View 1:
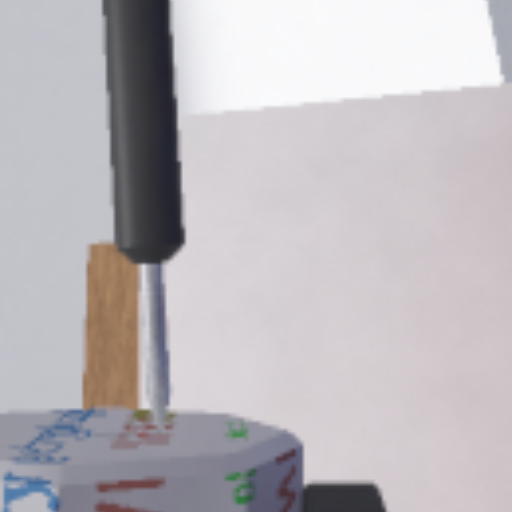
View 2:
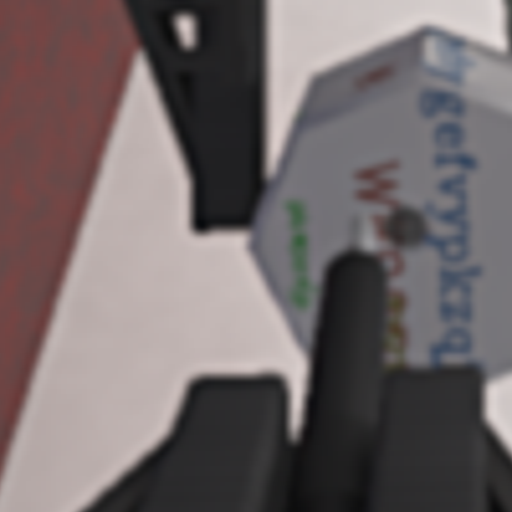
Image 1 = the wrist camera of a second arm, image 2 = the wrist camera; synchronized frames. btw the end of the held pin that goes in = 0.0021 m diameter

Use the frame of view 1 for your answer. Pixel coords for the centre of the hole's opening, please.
[114, 433]

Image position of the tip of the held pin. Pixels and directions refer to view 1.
[160, 432]

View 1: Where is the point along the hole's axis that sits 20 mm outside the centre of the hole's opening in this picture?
[116, 207]

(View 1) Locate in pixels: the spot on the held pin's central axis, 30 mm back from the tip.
[141, 89]

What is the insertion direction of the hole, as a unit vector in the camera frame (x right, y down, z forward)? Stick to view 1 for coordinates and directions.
[0.00, 0.98, -0.17]

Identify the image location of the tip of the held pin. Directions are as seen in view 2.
[362, 212]

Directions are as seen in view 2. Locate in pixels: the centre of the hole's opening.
[404, 230]

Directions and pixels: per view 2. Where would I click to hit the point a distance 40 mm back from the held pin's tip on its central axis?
[341, 425]

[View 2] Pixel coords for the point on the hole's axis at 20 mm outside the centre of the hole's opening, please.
[390, 330]

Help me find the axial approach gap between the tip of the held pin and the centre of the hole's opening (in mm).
0.4 mm

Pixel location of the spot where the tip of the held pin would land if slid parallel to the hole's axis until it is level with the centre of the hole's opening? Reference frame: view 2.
[362, 210]

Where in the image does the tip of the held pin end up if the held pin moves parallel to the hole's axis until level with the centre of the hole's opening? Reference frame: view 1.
[160, 437]

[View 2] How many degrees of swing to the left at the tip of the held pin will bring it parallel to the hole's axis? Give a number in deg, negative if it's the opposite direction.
-3

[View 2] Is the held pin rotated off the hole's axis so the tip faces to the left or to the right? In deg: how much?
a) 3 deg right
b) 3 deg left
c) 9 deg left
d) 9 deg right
b

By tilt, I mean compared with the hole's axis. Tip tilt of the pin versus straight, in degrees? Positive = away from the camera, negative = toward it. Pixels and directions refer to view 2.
+3°

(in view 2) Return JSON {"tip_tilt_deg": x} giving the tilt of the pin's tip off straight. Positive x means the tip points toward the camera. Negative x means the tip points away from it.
{"tip_tilt_deg": -3}

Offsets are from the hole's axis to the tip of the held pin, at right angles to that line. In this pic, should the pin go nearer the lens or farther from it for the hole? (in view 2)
Farther

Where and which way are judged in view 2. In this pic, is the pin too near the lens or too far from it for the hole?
Too near
